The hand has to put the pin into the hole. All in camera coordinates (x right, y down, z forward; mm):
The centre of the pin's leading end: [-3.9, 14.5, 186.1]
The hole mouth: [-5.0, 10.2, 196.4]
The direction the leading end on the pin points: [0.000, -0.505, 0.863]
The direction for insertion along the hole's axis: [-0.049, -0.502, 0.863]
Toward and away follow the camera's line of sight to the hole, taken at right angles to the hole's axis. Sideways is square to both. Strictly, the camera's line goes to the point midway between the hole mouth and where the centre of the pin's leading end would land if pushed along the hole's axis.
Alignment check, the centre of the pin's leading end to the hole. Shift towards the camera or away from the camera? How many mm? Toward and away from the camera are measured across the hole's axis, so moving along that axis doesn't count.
away, 1.6 mm

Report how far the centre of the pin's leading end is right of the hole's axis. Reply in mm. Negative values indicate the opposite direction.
0.5

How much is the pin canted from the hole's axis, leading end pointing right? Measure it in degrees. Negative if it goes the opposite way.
3
